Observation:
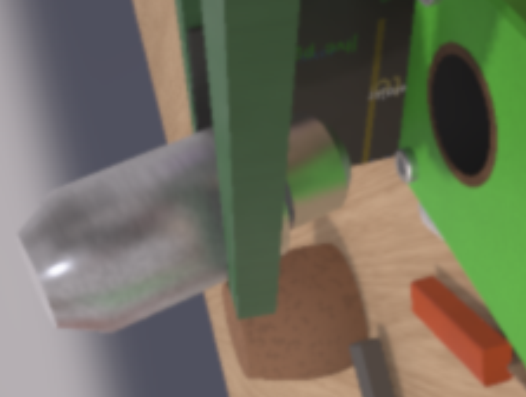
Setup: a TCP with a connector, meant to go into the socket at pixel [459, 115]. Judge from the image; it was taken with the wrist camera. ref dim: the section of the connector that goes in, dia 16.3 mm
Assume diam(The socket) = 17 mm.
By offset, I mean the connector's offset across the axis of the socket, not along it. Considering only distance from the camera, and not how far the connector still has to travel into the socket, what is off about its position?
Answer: It is too far from the camera
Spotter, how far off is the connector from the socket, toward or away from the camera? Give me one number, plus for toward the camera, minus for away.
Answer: -19.7 mm
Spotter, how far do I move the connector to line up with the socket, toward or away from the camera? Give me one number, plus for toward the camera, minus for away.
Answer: +19.7 mm
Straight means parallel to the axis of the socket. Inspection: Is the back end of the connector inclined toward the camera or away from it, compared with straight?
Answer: The back end is inclined 8° toward the camera.
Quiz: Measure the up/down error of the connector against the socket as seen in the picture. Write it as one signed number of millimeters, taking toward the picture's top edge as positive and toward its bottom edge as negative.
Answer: -1.4 mm
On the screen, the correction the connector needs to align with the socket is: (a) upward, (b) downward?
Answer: (a) upward
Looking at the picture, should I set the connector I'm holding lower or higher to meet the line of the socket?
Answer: higher
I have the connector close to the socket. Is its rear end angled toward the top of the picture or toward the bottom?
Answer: Bottom
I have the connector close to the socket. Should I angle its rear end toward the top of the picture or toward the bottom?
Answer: Top
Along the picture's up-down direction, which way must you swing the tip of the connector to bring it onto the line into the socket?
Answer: Downward
